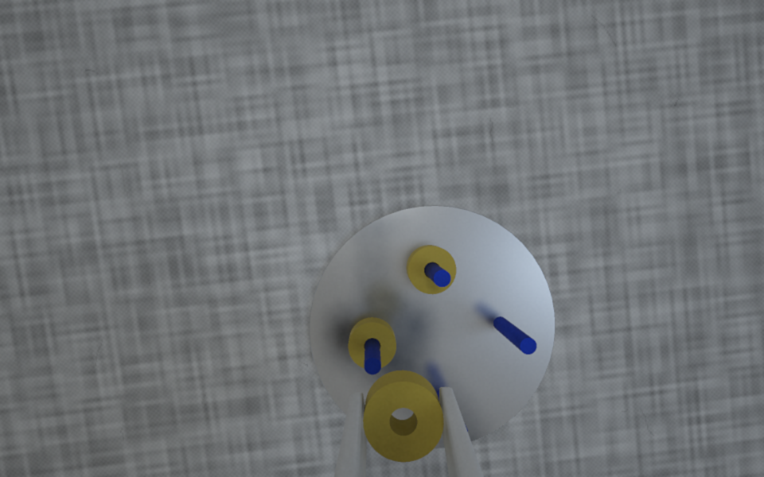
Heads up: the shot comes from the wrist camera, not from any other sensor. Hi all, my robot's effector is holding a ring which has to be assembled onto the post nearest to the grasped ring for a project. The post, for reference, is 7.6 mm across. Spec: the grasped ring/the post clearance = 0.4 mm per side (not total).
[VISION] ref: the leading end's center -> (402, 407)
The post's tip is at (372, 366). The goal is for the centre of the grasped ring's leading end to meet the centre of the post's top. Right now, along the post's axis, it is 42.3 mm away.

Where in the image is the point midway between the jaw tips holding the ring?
(401, 402)
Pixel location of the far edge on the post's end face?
(373, 374)
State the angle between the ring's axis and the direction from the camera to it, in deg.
24
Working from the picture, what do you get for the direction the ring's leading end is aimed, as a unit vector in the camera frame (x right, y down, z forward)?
[0.01, 0.00, 1.00]
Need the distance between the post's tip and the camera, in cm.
17.9 cm
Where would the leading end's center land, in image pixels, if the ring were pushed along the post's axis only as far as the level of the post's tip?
(394, 360)
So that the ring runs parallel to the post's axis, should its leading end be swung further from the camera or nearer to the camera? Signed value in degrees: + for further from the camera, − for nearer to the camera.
-3
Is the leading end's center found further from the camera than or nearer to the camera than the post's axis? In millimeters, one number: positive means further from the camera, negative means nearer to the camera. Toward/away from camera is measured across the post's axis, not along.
-2
